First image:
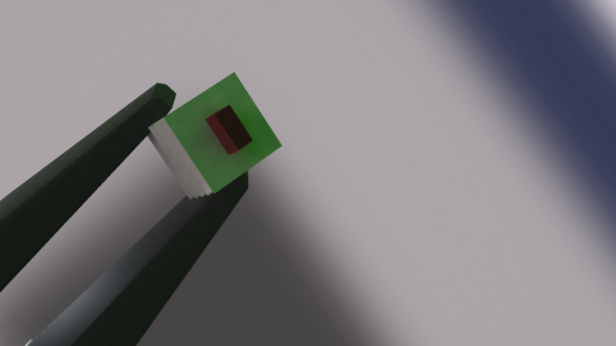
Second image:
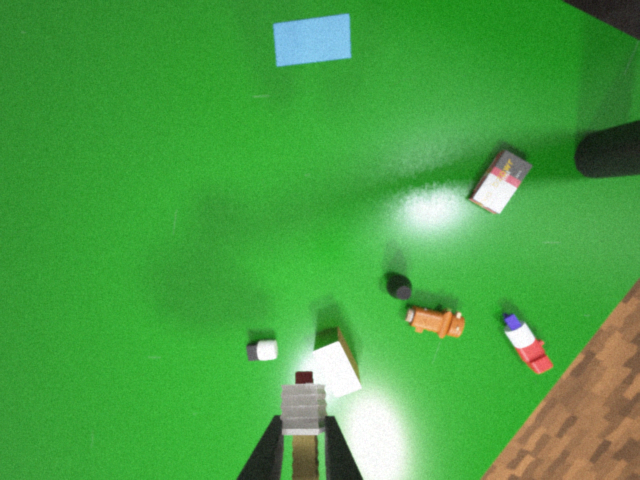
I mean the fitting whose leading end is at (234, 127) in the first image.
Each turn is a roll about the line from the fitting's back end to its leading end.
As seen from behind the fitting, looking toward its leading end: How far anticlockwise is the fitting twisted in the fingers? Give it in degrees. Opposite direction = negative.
15.8
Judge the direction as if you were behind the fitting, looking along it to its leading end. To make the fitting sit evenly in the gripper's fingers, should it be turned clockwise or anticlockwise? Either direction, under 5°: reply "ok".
Clockwise
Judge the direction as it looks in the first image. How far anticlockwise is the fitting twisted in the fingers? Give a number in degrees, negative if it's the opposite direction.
-15.8
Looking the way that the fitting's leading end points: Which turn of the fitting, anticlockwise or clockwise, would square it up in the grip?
Clockwise
